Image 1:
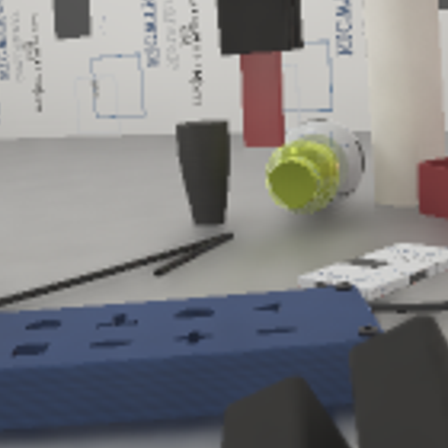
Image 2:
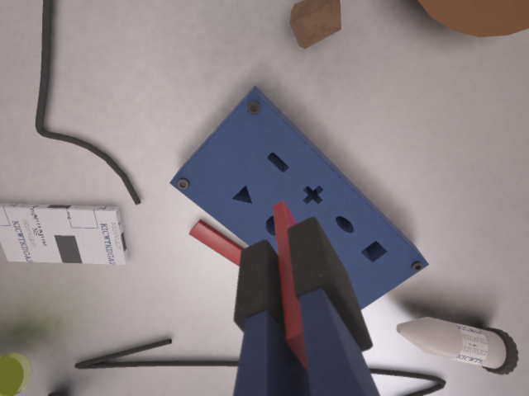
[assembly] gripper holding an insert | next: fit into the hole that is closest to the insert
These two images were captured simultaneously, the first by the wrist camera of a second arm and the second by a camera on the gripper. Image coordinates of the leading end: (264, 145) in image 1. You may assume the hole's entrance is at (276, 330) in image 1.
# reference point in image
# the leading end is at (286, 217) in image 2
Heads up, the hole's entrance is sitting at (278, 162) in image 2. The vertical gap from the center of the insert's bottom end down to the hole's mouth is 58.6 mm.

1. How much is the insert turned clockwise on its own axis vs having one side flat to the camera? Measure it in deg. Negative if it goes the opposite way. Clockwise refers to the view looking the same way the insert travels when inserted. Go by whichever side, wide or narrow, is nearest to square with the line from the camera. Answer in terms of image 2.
-18.6
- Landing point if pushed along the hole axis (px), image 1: (277, 332)
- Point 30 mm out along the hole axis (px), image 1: (270, 237)
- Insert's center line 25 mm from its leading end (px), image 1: (261, 62)
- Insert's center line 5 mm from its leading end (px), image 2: (287, 224)
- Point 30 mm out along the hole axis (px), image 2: (280, 186)
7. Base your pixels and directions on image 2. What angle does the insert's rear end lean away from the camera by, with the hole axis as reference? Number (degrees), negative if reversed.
-3.1
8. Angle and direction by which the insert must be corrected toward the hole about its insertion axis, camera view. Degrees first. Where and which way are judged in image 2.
16.7° counterclockwise
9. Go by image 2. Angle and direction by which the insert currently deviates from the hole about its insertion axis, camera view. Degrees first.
16.7° clockwise
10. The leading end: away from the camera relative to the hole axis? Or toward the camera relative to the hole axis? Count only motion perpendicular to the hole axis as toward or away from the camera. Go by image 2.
Toward
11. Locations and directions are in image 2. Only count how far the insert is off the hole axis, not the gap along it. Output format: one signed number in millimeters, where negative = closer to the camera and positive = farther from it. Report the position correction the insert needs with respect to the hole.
1.0
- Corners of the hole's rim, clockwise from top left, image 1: (256, 330), (295, 327), (296, 331), (257, 334)
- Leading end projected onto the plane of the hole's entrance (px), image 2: (280, 160)
